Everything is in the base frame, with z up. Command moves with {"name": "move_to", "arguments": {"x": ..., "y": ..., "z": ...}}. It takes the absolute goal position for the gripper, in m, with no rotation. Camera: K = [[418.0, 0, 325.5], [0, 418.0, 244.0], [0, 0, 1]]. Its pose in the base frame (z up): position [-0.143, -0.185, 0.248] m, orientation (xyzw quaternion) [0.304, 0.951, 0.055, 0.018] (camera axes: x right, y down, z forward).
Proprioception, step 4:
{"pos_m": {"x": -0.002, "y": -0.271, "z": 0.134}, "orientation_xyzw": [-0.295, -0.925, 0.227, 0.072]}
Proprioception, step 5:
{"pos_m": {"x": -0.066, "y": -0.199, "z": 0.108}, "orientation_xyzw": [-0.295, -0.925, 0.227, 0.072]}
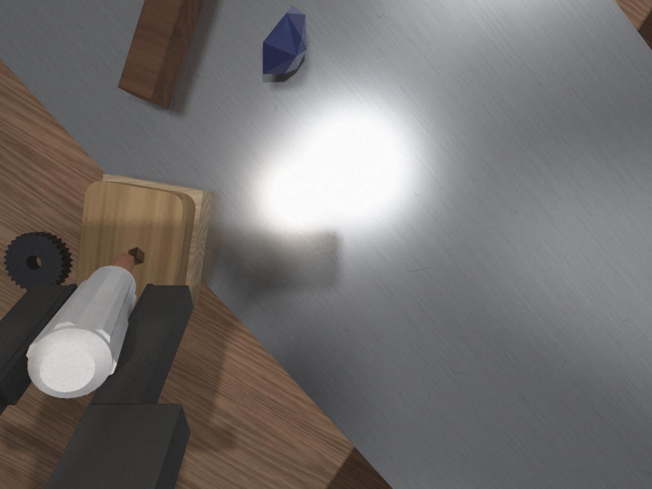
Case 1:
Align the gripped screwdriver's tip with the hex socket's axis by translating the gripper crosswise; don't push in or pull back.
{"name": "move_to", "arguments": {"x": -0.067, "y": -0.200, "z": 0.108}}
